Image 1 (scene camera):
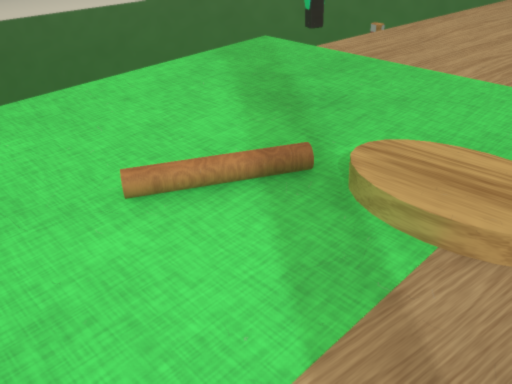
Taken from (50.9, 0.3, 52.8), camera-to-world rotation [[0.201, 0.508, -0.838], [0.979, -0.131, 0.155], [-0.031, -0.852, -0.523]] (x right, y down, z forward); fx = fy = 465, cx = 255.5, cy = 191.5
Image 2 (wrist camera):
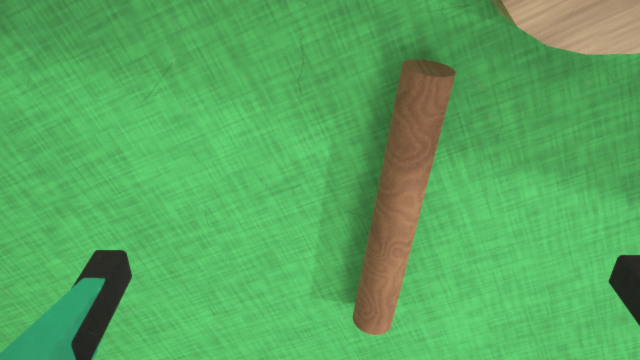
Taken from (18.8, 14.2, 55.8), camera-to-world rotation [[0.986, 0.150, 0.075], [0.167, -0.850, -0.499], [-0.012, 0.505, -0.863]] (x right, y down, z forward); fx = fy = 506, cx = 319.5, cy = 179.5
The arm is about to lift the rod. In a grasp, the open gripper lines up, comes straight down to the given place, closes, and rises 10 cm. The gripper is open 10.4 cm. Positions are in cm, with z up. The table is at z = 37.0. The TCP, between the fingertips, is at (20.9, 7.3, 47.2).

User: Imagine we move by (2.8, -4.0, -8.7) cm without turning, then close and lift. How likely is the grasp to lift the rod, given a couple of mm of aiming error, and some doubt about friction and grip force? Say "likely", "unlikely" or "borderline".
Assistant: unlikely

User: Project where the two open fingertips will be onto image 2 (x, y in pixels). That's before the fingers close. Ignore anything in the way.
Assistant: (273, 209) and (528, 211)

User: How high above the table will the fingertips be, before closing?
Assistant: 1.5 cm
